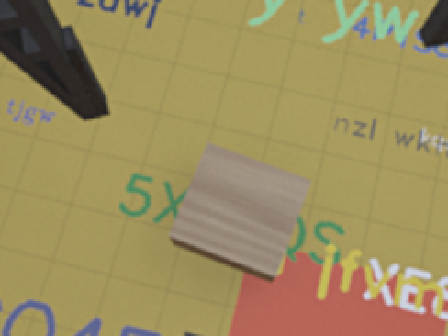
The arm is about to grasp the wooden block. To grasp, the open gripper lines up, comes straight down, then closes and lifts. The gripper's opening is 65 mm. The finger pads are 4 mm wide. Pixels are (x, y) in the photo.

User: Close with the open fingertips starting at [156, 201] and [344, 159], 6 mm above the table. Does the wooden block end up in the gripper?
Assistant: No.
